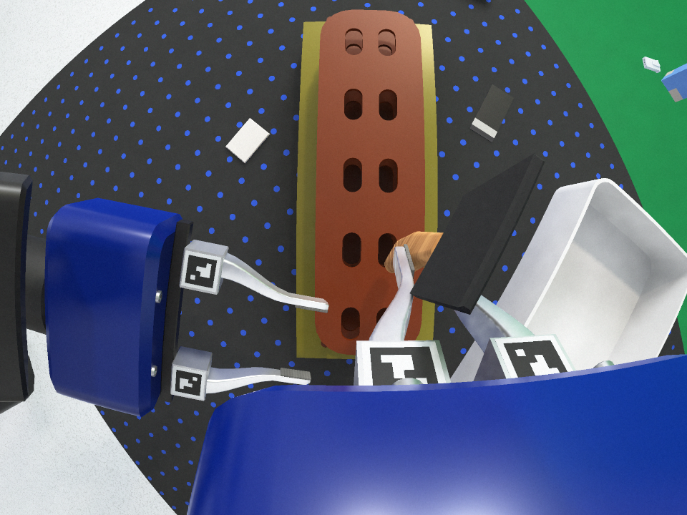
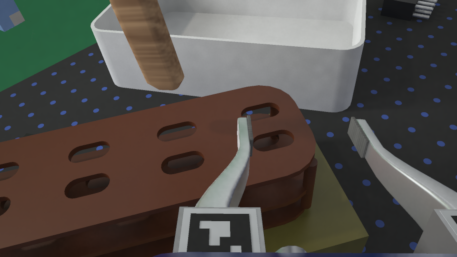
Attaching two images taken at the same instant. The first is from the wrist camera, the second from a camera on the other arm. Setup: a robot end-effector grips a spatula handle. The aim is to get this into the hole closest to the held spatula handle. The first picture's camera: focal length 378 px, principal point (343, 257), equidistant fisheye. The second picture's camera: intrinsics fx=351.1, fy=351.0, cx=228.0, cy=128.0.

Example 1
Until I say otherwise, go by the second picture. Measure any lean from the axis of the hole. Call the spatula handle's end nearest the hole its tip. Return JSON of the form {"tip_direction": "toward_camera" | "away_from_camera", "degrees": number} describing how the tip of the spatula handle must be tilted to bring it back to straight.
{"tip_direction": "away_from_camera", "degrees": 3}
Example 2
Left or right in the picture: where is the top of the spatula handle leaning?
Left
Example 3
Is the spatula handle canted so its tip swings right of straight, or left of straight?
Right
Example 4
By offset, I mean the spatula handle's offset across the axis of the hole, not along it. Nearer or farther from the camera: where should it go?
nearer
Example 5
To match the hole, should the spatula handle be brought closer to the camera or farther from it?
Closer
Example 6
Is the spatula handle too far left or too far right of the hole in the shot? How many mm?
Right, 1.6 mm
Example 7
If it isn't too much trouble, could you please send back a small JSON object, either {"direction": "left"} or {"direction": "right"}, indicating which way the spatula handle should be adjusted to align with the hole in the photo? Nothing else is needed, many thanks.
{"direction": "left"}
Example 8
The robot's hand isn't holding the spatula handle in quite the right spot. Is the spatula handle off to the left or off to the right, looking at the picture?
It's off to the right.
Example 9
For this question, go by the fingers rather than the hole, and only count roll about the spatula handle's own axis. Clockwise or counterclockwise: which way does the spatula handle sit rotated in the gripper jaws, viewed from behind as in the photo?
Clockwise
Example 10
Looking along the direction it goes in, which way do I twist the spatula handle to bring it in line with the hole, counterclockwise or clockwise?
Twist it 30° counterclockwise.
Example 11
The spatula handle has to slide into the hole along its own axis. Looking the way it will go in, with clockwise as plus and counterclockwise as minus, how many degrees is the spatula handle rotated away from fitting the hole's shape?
+30°
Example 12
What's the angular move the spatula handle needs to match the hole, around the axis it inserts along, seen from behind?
30 degrees counterclockwise
